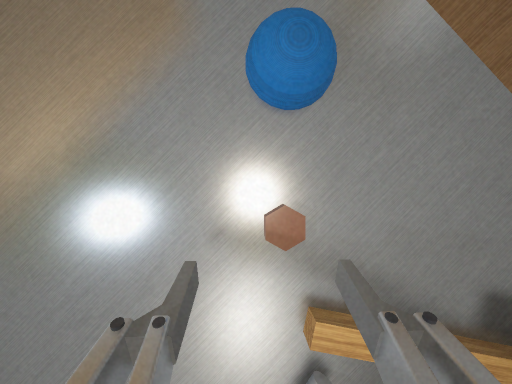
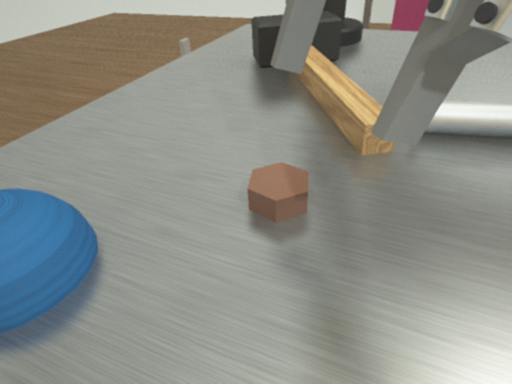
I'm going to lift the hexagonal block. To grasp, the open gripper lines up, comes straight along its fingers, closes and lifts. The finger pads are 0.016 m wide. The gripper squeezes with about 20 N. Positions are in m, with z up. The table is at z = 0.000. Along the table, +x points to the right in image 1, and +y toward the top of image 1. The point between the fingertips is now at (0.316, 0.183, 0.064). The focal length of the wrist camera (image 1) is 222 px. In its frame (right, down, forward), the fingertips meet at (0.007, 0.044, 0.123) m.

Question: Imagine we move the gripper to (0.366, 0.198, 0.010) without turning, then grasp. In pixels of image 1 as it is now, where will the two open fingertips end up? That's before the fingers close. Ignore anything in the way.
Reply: (276, 227) and (371, 226)

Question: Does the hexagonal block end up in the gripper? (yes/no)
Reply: no

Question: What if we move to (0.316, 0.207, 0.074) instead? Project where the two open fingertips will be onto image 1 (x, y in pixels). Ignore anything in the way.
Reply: (192, 232) and (344, 231)

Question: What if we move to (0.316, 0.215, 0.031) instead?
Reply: (208, 209) and (318, 209)

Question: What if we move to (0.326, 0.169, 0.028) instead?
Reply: (224, 273) and (330, 272)
